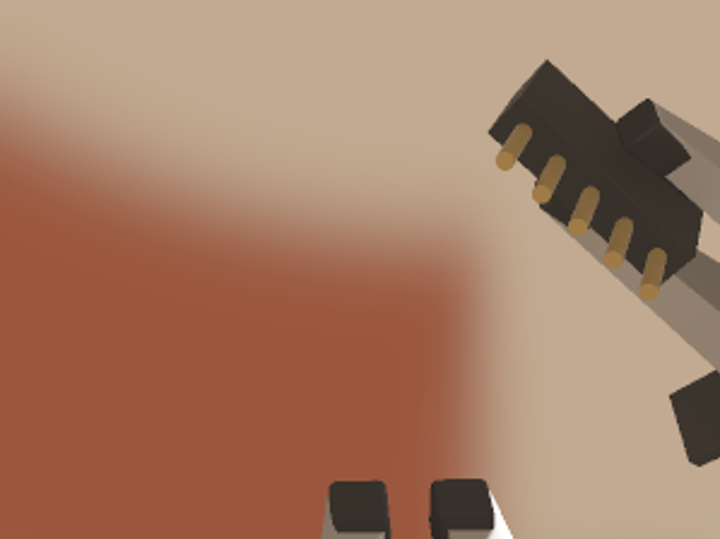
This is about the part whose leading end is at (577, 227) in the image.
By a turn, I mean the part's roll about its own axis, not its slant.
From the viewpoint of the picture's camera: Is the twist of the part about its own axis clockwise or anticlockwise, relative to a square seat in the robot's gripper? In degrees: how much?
anticlockwise, 8°
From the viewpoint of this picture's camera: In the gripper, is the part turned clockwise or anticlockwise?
anticlockwise
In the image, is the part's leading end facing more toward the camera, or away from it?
toward
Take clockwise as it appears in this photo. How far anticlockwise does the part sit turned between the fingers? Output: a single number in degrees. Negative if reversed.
8
